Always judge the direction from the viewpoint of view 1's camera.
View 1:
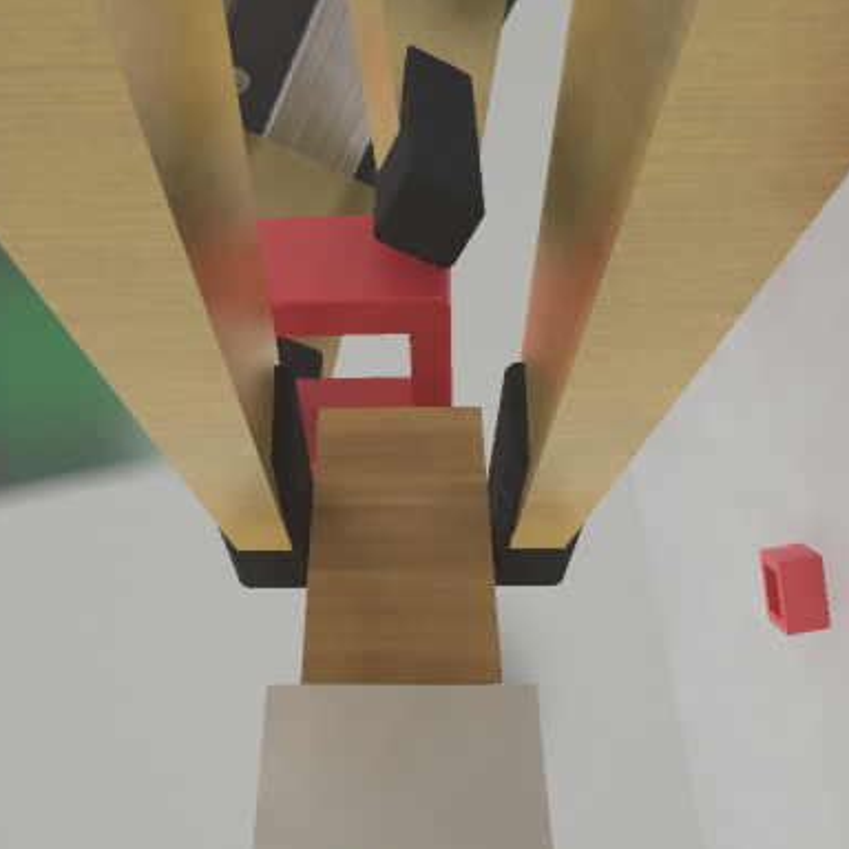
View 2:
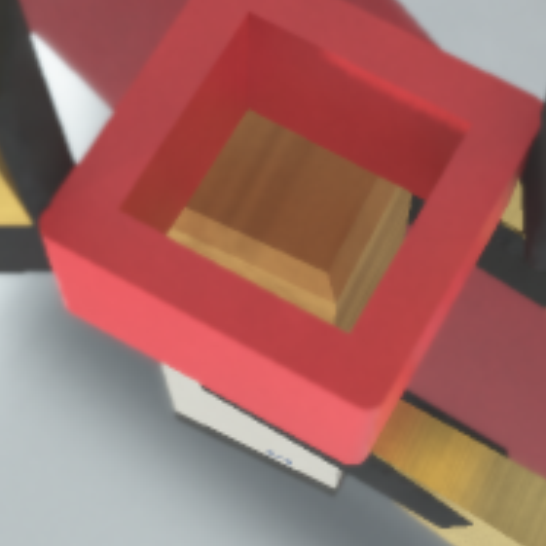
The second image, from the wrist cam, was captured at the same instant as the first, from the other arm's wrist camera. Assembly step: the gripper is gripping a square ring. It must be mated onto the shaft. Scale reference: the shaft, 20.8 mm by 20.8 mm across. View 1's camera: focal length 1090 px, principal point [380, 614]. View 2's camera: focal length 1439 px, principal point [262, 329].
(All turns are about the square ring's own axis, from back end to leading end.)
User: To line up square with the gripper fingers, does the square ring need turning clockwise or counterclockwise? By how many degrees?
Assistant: Clockwise, 29°
